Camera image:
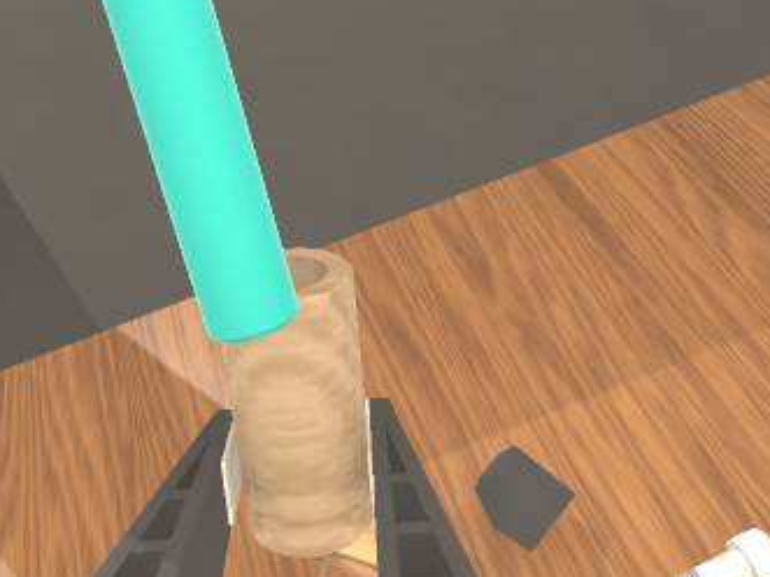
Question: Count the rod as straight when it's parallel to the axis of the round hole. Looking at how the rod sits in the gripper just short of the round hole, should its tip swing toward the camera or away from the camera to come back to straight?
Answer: Its tip should swing 10° away from the camera.

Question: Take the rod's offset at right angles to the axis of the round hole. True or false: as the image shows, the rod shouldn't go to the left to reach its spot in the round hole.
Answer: True

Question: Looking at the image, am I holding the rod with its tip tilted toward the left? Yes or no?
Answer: No

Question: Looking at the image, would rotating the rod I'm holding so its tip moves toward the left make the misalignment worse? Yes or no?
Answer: No

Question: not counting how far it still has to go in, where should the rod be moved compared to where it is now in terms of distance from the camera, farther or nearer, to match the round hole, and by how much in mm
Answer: farther, 18 mm

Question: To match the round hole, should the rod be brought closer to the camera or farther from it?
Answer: Farther
